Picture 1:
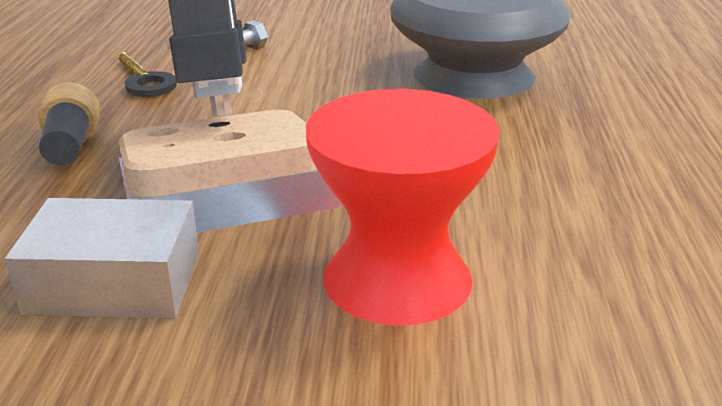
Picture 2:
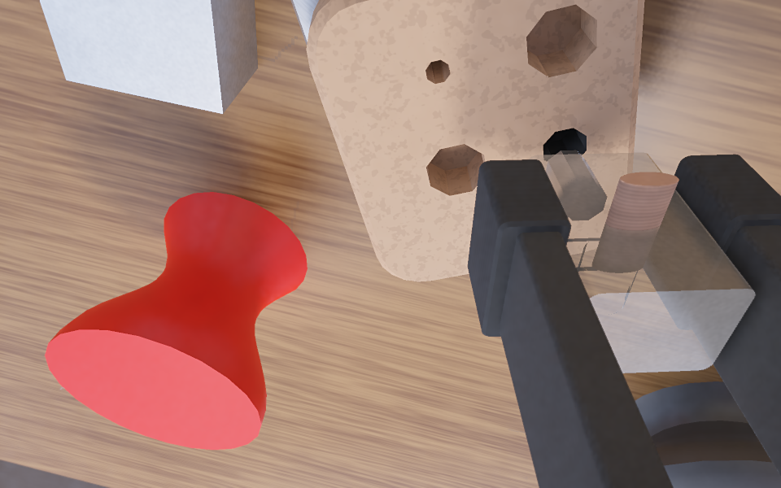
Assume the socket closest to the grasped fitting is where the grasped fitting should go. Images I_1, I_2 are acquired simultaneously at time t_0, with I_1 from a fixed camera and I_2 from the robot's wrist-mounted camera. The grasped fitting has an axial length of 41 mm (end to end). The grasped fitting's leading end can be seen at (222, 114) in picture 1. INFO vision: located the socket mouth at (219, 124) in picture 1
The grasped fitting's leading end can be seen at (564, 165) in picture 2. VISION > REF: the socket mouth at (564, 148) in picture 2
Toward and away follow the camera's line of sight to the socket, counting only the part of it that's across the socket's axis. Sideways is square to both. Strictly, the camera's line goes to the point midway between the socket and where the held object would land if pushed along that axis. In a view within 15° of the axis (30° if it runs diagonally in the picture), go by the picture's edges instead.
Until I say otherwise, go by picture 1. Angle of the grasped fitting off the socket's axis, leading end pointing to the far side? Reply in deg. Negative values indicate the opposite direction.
-1
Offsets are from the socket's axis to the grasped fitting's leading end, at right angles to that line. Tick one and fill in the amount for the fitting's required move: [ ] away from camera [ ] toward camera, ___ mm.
Away from camera, 0.8 mm
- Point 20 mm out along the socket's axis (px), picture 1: (212, 70)
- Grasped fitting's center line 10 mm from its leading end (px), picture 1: (218, 87)
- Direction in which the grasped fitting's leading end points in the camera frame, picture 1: [0.09, 0.94, 0.32]
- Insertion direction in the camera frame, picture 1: [0.07, 0.94, 0.33]
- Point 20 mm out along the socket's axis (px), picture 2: (597, 213)
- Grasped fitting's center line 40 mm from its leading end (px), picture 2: (652, 331)
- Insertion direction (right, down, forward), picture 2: [-0.02, -0.66, 0.75]
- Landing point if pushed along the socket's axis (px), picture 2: (559, 155)
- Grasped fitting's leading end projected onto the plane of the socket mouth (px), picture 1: (223, 124)
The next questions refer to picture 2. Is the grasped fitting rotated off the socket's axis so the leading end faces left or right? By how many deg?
Left, 1 degree
